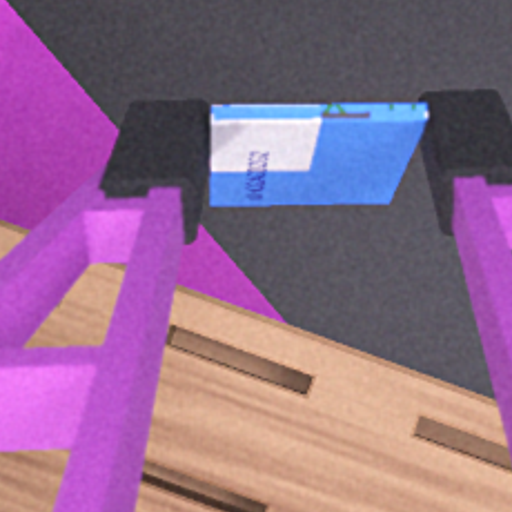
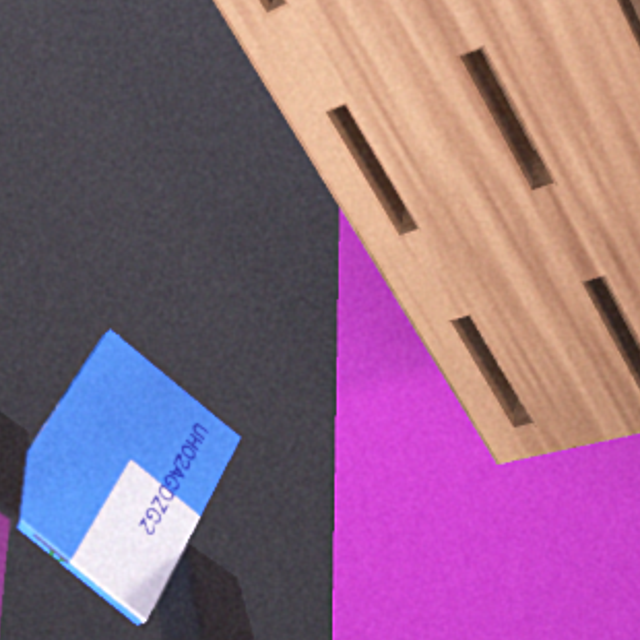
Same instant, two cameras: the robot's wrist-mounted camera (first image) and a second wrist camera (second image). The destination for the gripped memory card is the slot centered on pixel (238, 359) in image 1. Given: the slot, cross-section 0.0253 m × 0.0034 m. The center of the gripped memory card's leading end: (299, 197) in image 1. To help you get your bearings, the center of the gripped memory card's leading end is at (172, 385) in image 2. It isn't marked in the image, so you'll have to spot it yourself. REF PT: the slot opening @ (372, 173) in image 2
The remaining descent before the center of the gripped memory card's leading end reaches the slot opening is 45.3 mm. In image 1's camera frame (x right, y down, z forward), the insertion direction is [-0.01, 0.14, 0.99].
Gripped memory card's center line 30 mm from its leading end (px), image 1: (318, 118)
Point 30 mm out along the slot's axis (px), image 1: (228, 359)
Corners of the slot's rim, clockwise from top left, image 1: (170, 323), (313, 376), (306, 395), (163, 343)
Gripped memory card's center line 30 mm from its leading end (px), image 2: (74, 551)
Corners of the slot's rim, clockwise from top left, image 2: (325, 113), (344, 105), (418, 230), (398, 237)
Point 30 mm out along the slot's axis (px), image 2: (346, 284)
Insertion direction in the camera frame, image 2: [0.31, -0.55, 0.77]
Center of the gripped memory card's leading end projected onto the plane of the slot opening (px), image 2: (239, 211)
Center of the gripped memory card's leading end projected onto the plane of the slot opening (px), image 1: (299, 230)
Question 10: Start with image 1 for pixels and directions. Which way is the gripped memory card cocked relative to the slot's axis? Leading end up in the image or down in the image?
Down
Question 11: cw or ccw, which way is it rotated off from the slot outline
ccw
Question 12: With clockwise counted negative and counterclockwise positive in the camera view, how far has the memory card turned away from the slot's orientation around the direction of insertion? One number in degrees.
+22°
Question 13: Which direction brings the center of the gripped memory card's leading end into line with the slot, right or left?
Left
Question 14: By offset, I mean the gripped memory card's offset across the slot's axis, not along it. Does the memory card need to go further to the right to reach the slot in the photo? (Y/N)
N
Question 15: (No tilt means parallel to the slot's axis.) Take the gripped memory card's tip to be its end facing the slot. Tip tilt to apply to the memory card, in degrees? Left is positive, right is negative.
-4°
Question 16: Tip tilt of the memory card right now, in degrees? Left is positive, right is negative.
+4°
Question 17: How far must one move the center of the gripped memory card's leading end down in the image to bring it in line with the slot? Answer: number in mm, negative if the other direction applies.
22
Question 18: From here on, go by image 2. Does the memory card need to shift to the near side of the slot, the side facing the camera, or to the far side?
near
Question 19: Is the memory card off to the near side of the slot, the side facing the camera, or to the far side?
far
